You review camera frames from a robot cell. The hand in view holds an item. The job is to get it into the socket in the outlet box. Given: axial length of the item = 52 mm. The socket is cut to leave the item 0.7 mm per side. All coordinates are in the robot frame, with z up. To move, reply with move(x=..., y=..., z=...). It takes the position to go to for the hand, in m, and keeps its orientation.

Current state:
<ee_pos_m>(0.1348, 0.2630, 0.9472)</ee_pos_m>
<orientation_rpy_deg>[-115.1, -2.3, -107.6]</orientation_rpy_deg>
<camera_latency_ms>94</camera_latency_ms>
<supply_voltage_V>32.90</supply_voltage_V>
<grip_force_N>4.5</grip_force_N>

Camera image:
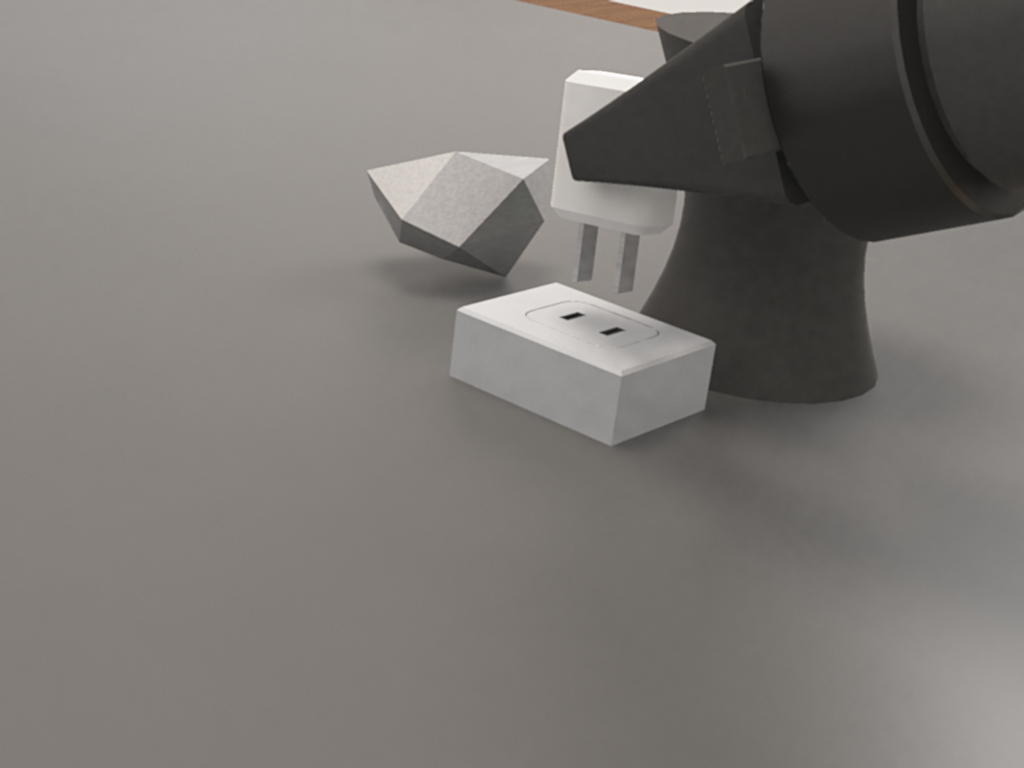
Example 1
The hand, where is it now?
(0.1348, 0.2630, 0.9472)
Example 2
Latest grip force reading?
4.5 N
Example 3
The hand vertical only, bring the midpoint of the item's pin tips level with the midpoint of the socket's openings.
move(x=0.1348, y=0.2630, z=0.9371)
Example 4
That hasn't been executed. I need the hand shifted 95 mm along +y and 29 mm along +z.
move(x=0.1348, y=0.3580, z=0.9762)
